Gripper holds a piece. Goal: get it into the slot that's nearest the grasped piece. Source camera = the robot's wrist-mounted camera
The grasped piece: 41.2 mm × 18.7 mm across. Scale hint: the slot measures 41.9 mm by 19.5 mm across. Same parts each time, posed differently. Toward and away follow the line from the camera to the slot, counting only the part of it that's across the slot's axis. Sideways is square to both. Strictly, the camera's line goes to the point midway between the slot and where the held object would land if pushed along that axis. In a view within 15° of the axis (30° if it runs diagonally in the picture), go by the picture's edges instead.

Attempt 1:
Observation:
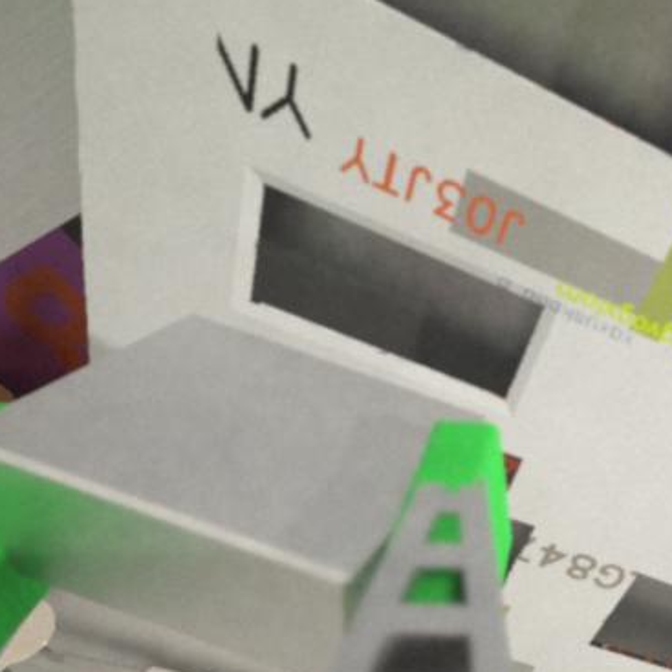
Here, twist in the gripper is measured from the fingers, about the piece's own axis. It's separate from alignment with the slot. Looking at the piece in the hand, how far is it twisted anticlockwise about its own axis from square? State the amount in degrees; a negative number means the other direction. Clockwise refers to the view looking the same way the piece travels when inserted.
-12
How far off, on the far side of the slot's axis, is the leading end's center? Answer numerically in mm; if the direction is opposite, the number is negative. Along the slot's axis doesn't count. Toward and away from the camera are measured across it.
7.4
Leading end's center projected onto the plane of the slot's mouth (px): (384, 345)

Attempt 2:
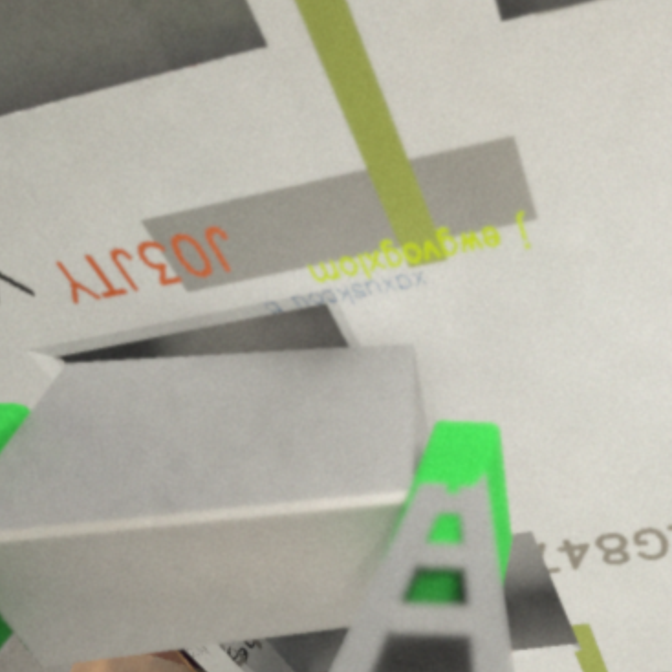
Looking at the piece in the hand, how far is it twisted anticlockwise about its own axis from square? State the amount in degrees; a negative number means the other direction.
-1
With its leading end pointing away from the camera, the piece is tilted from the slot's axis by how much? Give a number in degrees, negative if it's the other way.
11
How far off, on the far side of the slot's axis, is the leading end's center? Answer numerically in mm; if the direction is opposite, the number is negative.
-6.6
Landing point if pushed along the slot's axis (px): (283, 391)

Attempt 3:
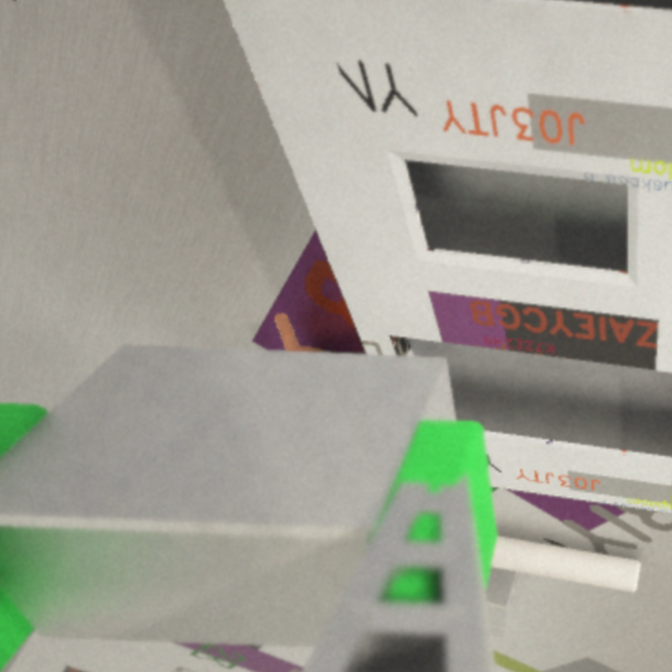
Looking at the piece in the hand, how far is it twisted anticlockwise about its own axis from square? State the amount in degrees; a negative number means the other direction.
0
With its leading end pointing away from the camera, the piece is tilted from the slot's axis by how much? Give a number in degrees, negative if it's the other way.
17
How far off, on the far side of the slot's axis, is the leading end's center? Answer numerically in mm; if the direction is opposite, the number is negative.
-0.8
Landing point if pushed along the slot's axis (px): (439, 169)

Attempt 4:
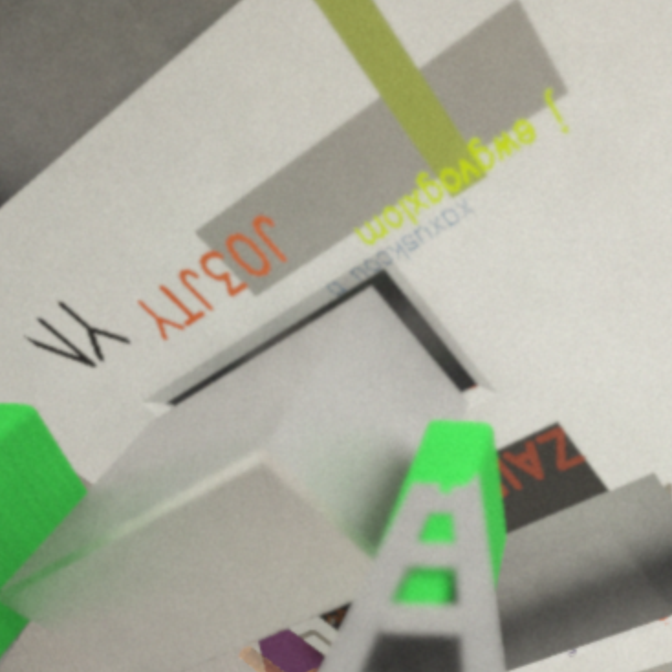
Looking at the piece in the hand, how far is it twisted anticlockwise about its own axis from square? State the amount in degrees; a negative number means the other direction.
31
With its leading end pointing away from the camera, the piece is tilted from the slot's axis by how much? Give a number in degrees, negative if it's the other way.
0
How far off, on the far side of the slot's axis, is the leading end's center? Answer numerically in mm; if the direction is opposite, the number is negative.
-0.1
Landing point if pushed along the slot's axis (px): (316, 397)

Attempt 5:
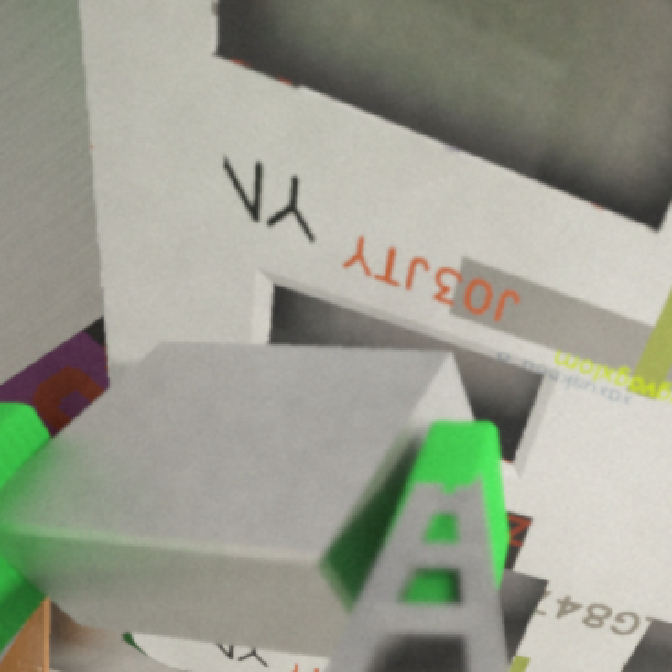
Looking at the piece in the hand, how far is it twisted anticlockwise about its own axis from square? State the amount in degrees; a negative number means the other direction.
7
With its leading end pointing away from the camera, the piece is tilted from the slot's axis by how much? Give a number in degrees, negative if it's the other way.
-13
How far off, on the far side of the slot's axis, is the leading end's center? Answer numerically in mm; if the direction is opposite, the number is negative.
-4.0
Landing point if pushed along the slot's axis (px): (366, 342)

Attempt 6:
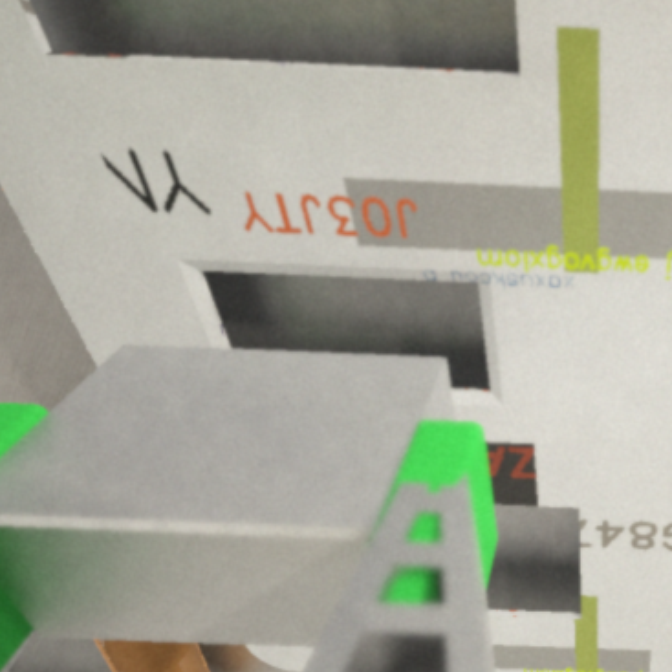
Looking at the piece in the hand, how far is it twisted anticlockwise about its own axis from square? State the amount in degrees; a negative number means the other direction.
0
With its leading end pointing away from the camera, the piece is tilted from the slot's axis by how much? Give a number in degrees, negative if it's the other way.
0
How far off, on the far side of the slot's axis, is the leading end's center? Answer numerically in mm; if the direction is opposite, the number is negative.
0.0
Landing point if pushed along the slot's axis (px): (351, 337)

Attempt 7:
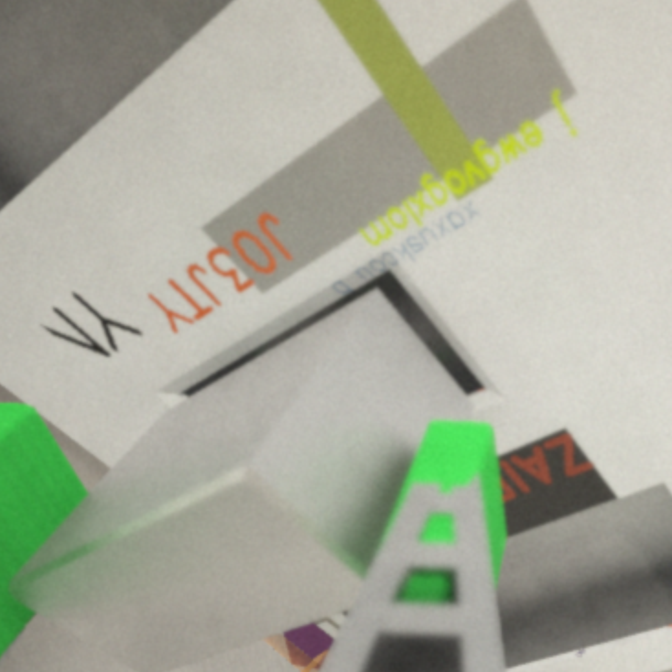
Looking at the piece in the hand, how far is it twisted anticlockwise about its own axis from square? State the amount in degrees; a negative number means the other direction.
31
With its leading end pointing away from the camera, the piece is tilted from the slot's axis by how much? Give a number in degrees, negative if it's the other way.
0
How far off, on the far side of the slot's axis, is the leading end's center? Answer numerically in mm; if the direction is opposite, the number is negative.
-0.1
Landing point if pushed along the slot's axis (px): (325, 394)

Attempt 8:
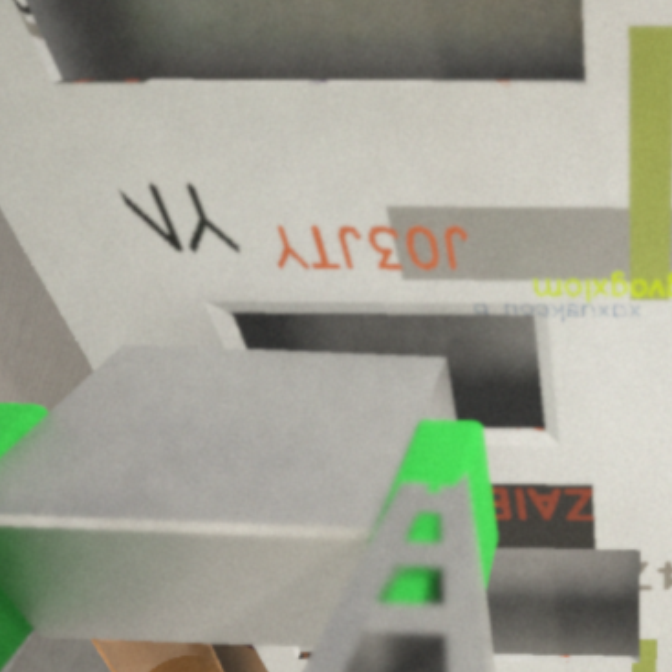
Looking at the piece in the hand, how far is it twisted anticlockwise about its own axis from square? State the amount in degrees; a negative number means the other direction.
0
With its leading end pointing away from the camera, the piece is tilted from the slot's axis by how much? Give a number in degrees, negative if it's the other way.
0
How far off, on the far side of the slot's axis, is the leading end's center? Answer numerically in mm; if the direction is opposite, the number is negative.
6.8
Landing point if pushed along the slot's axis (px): (323, 382)
